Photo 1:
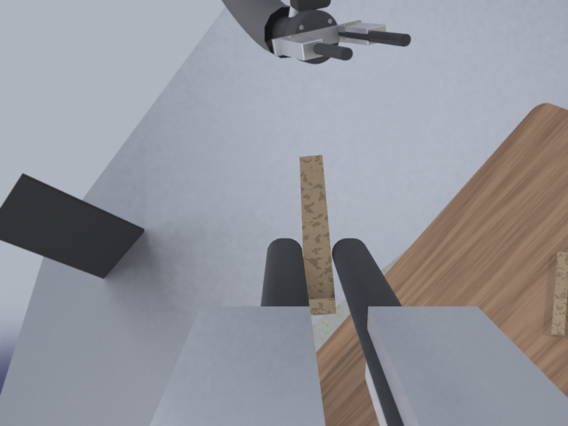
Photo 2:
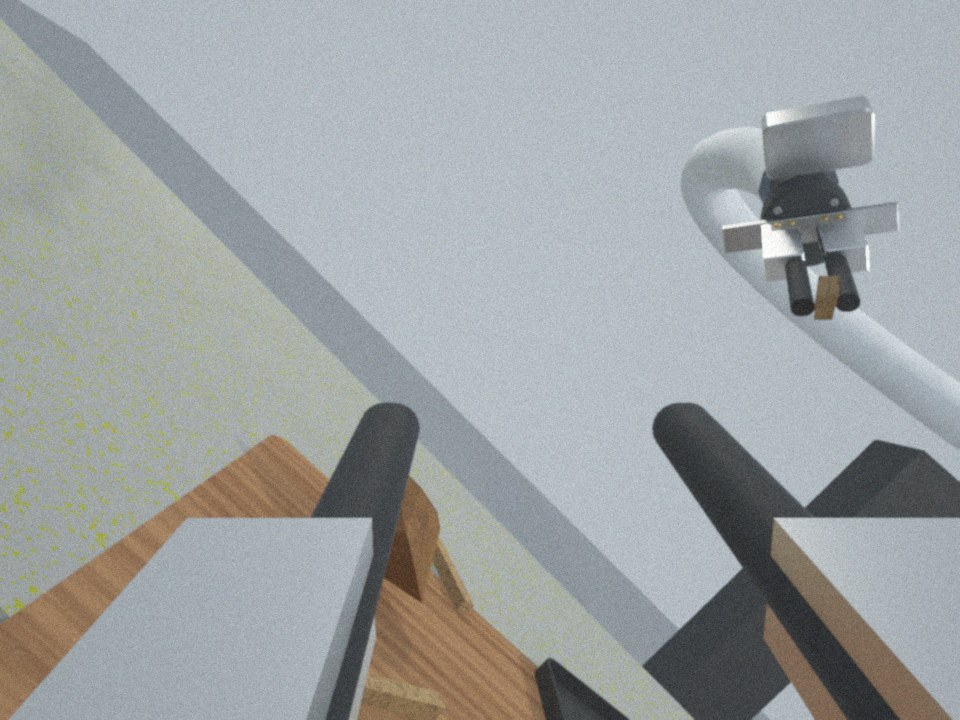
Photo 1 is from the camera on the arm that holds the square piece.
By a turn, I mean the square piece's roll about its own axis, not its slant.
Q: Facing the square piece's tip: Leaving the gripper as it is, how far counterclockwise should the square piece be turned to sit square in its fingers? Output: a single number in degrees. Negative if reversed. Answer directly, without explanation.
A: 7
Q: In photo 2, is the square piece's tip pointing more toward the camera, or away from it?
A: Toward
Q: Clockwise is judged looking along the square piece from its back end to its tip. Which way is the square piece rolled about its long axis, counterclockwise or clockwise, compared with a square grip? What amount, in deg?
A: Counterclockwise, 7°
